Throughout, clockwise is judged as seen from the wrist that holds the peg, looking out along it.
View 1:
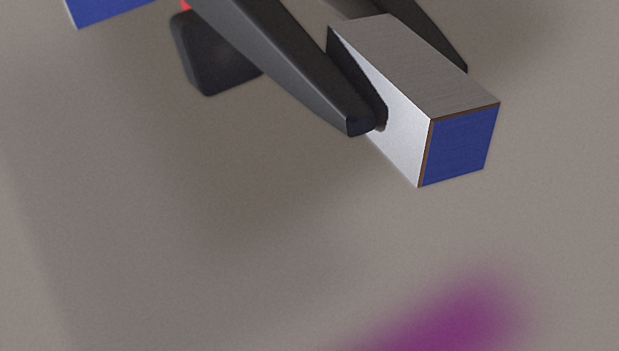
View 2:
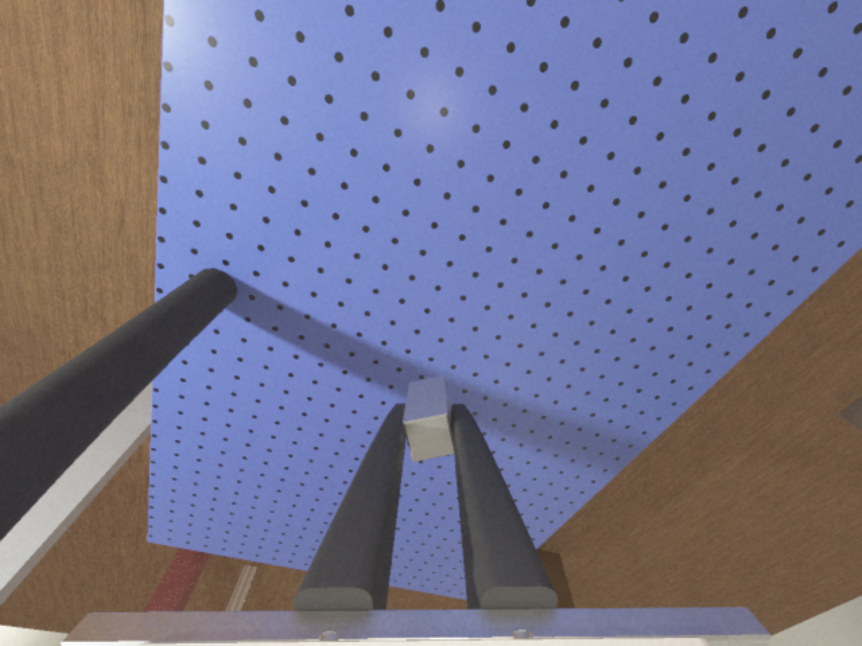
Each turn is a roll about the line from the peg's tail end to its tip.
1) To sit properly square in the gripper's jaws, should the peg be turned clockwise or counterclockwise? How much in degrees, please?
Clockwise, 13°

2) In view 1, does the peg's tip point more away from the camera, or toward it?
Toward

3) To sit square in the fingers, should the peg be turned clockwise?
Yes

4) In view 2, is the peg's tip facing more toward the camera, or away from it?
Away
